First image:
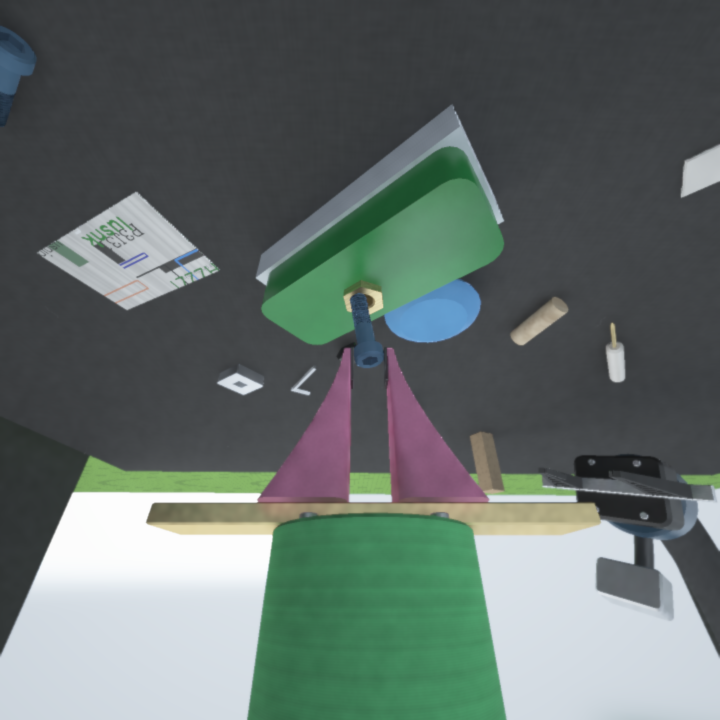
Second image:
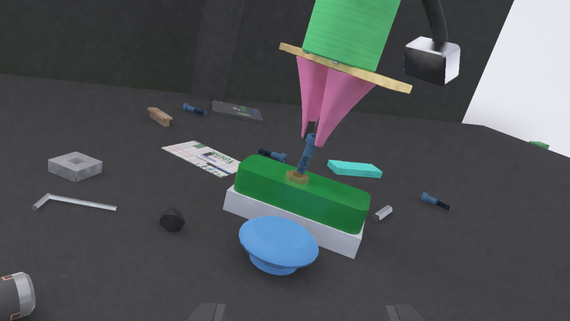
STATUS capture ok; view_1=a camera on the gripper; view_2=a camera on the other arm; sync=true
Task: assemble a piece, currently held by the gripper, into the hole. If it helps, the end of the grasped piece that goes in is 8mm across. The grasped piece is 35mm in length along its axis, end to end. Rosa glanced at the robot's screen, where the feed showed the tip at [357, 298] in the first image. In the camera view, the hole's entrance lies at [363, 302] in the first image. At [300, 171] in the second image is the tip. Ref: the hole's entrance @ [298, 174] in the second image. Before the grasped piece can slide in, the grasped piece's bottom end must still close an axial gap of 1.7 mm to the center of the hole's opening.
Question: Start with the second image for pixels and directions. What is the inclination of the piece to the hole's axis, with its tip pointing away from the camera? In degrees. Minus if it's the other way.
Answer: +6

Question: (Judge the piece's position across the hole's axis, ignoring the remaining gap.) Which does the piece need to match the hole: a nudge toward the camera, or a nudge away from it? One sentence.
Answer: It needs a nudge toward the camera.

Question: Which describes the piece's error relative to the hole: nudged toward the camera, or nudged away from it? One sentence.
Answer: It's nudged away from the camera.

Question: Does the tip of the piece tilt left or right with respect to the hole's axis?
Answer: left

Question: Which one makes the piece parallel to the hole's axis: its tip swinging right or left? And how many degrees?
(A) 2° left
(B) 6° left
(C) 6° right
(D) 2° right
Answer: C
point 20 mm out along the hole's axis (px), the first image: [364, 335]
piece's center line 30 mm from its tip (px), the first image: [368, 351]
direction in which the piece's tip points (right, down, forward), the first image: [-0.15, -0.83, 0.53]
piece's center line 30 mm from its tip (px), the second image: [312, 141]
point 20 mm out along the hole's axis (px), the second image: [304, 153]
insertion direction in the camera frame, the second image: [-0.25, 0.91, 0.34]
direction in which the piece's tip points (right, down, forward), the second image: [-0.33, 0.84, 0.44]
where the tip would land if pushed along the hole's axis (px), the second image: [299, 173]
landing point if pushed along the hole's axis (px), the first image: [357, 296]

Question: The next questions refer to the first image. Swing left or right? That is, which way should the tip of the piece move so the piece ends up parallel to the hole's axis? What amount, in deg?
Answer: right, 9°

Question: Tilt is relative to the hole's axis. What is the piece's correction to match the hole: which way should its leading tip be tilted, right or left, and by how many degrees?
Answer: Right, 9 degrees

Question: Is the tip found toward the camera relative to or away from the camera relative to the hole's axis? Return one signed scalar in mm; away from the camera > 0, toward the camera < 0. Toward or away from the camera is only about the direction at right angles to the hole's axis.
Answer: -4.2

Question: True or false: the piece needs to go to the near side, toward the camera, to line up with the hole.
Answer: False
